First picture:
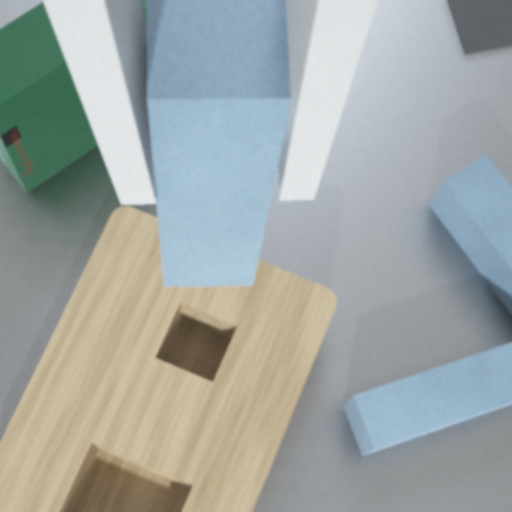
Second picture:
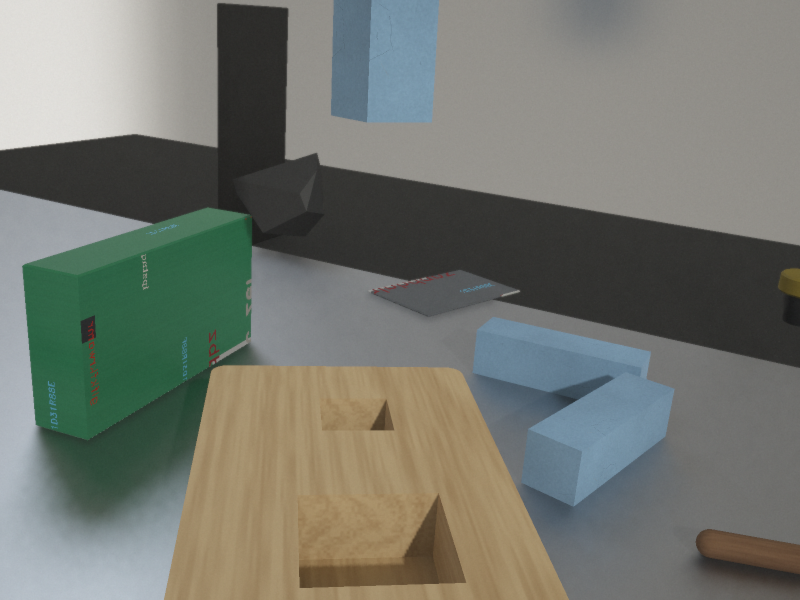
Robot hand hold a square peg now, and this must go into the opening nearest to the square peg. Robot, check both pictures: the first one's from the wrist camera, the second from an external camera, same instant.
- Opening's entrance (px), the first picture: (196, 341)
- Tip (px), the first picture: (207, 245)
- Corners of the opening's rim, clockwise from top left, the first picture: (180, 302), (237, 326), (213, 382), (155, 357)
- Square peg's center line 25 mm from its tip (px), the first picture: (210, 185)
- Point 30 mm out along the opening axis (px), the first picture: (196, 313)
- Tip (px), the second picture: (380, 119)
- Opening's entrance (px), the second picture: (355, 413)
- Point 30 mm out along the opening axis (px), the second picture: (361, 312)
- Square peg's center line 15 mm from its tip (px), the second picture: (383, 55)
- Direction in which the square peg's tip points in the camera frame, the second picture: [-0.05, 0.96, 0.29]
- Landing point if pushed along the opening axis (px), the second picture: (363, 413)
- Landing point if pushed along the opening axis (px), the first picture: (203, 343)
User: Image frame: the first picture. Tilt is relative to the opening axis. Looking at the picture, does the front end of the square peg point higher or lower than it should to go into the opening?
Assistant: lower
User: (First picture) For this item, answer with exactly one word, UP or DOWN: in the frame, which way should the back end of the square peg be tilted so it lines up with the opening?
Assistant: DOWN
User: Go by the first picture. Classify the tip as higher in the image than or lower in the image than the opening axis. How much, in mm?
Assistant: Lower, 1 mm
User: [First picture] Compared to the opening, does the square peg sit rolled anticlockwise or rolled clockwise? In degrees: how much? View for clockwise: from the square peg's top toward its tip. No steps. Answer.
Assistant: Anticlockwise, 25 deg
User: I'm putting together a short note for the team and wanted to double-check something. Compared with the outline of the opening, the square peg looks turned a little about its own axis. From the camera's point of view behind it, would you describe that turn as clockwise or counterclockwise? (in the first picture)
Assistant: Counterclockwise
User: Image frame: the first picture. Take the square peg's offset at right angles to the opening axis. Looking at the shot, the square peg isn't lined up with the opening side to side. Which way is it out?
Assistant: Right
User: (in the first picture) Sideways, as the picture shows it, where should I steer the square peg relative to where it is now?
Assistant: Further left
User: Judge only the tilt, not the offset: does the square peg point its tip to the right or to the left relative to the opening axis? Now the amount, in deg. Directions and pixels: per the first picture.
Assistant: 0 deg
